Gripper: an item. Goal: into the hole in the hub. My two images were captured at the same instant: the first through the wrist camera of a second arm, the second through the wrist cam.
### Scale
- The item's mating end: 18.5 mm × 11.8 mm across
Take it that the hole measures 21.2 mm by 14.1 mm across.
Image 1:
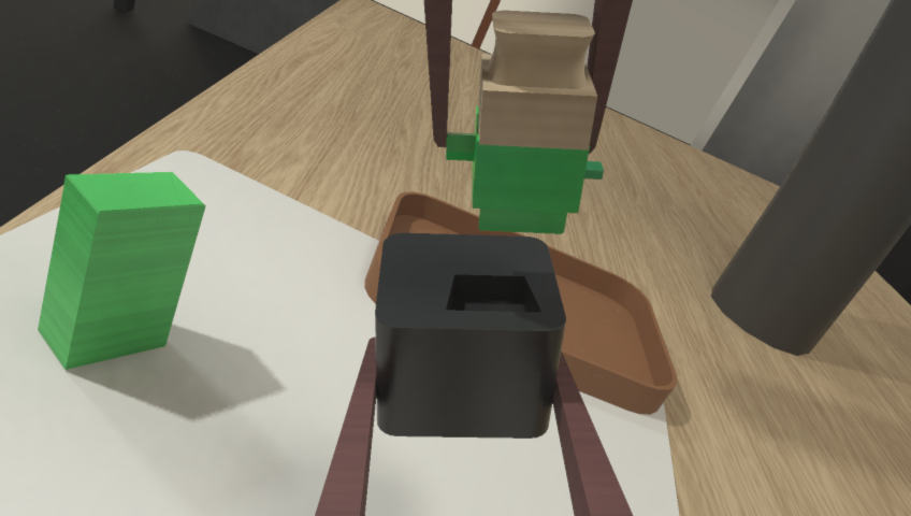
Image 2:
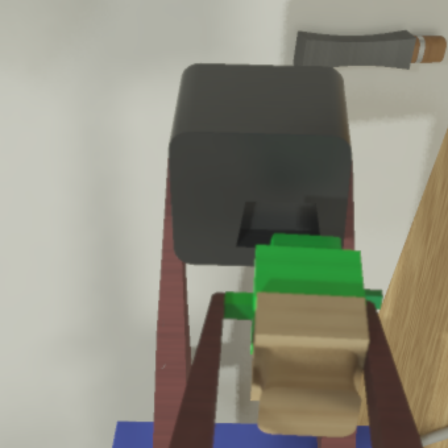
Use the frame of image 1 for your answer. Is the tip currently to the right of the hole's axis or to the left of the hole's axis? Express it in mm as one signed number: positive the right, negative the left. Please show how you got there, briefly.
Tip at [519, 218], hole at [491, 292]
Gap along the axis ≈ 16.6 mm
Pushed straight in, it lands at [512, 280]
Its miss has a component of 19.7 px to the right
Scale that way ≈ 4.33 px/mm
Offset = 19.7 / 4.33 = 4.5 mm
=> 4.5
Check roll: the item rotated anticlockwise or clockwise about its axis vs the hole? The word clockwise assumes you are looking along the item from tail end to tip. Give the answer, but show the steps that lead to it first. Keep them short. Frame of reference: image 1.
Across its tip, its midline runs from [480, 216] to [557, 220]
Matched to the hole, that would run from [481, 217] to [557, 219]
So it's rolled about 2° clockwise
=> Clockwise
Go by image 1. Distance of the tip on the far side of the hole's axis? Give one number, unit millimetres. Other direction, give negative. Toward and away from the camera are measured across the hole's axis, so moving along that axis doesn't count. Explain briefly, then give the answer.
Image 1: tip at [519, 218], hole at [491, 292]
Image 2: tip at [304, 254], hole at [279, 225]
Let g be the gap along the axis, d the offset away from image 1's camera, and s the offset to the right in image 1
s ≈ 4.5 mm
In image 1 it looks 16.9 mm out along the axis: 0.82 g + 0.57 d - 0.01 s = 16.9
In image 2 it looks 6.4 mm out along the axis: 0.62 g - 0.77 d + 0.13 s = 6.4
Solving: g = 16.6 mm, d = 5.8 mm
=> 5.8
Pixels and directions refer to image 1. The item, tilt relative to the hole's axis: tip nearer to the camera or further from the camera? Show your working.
Tip at [519, 218]
30 mm back along its center line: [534, 89]
If it were straight, that would be at [533, 87]
The difference has a component of 2.4 px nearer to the camera
At about 1.66 px/mm, that's 2.4 / 1.66 = 1.4 mm
Its tail end leans asin(1.4 / 30) = 3° that way, so its tip points further from the camera
=> Further
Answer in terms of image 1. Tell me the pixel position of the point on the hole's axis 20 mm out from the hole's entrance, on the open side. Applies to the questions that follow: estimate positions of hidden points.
[498, 216]
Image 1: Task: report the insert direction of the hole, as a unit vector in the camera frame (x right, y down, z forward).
[-0.05, 0.84, 0.54]
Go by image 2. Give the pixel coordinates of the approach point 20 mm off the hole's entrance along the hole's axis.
[279, 281]
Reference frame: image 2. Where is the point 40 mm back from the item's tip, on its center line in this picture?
[308, 399]
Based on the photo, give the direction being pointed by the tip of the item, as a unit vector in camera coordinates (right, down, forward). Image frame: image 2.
[0.00, -0.65, 0.76]
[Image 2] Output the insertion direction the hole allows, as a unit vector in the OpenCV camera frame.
[0.00, -0.61, 0.79]
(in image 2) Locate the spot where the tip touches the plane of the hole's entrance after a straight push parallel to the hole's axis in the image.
[302, 209]
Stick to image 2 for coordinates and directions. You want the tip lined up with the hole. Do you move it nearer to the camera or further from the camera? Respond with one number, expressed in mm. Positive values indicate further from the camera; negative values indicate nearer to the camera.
4.9
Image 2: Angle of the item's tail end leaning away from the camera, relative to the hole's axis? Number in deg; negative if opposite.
3
